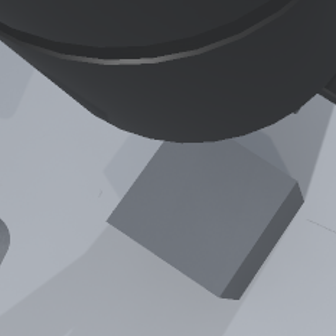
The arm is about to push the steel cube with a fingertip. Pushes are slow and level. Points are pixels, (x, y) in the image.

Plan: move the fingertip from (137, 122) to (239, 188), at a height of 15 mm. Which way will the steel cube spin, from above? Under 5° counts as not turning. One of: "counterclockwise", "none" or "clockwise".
clockwise

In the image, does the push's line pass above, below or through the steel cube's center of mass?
Above it

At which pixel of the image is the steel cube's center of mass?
(214, 210)

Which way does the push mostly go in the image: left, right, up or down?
right
